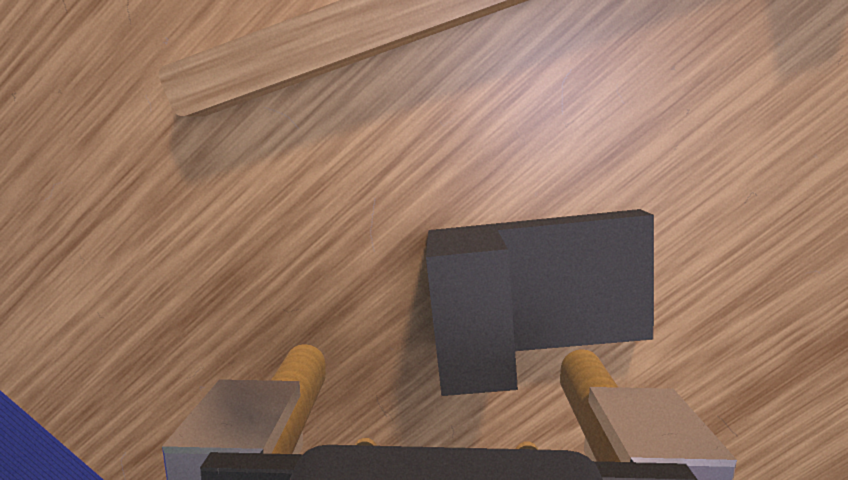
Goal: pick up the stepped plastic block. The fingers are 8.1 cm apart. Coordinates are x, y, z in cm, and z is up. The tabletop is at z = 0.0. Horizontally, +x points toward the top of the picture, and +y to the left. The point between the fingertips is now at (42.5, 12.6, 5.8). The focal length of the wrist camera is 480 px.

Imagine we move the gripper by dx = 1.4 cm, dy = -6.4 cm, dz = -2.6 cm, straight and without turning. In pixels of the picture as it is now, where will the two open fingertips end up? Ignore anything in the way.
(502, 303) and (711, 306)

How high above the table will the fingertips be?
3.1 cm

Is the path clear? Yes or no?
No
